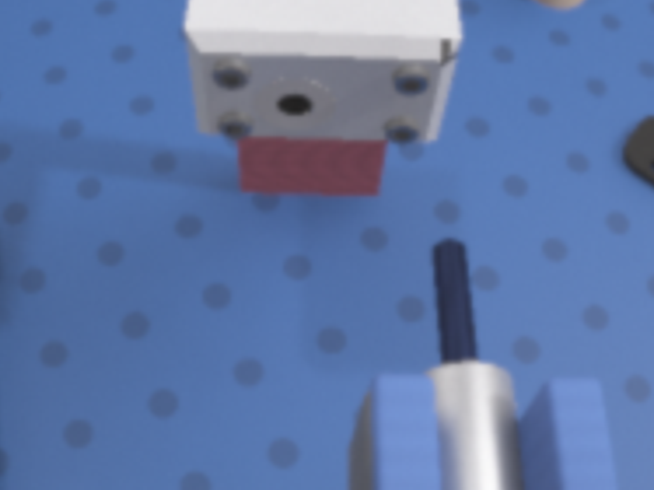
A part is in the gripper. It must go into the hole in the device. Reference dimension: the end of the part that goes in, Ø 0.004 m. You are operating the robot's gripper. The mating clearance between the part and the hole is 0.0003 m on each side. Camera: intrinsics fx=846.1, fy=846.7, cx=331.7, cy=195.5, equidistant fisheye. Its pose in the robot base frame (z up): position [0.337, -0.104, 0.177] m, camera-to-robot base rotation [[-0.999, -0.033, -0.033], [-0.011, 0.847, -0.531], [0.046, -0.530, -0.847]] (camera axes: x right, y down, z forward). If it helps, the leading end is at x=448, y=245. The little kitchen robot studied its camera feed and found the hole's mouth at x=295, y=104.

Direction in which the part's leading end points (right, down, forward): [0.00, -0.77, 0.64]
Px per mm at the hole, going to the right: 7.9
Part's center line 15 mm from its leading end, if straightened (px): x=456, y=369
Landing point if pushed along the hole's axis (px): x=437, y=108
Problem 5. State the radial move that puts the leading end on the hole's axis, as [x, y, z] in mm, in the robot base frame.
[18.1, 0.1, -0.3]
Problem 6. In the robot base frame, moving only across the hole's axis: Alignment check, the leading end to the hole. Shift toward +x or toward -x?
+x
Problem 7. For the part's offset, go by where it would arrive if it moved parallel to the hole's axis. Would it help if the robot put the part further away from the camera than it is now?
No
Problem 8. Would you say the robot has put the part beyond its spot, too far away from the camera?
Yes
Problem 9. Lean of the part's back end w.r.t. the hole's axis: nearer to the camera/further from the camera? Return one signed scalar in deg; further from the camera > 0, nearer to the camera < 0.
-8
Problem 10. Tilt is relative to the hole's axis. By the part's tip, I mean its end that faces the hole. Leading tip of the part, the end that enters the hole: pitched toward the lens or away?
Away
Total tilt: 8°
